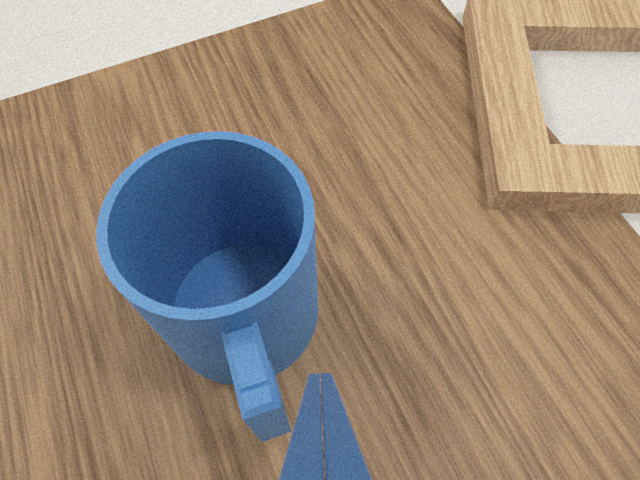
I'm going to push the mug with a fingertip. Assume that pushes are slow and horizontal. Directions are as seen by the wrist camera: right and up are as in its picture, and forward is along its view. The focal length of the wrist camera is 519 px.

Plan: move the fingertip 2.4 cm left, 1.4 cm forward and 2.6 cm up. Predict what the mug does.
It slides along with almost no turn.

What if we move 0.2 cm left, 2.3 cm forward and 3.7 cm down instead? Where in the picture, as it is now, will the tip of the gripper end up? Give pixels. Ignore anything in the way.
(314, 463)

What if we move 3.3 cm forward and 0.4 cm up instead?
(320, 344)

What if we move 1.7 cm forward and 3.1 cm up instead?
(320, 276)

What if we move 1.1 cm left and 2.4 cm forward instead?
(290, 360)

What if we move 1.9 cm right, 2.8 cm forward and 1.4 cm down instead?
(372, 395)

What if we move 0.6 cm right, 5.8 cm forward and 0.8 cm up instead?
(333, 323)
